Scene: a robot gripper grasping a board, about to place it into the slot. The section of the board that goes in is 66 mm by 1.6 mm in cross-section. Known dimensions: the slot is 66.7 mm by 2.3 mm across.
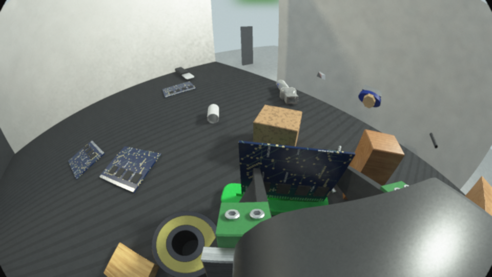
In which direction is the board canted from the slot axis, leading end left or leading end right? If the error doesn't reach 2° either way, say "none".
left

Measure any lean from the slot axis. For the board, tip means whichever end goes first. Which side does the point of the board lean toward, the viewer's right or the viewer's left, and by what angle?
The viewer's left, 3°

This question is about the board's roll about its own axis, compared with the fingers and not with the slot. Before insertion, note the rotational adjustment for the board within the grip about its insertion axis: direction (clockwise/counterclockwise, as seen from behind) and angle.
Counterclockwise, 10°

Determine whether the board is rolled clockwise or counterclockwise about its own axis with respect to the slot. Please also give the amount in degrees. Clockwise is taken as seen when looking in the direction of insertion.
0°

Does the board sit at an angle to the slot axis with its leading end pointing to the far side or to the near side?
far side

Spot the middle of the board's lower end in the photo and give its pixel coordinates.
(283, 198)

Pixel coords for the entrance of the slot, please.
(277, 198)

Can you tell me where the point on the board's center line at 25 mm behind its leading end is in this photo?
(289, 180)

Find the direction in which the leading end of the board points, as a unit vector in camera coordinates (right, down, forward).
[0.01, 0.73, 0.69]

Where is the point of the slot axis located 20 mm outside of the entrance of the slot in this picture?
(280, 183)

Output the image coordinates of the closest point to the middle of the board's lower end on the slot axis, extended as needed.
(277, 197)

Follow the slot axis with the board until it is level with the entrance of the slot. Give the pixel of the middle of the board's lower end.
(283, 198)

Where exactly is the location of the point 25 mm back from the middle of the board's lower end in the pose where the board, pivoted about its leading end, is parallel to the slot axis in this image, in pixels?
(288, 178)

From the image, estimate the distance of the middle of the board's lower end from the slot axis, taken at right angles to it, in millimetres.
4
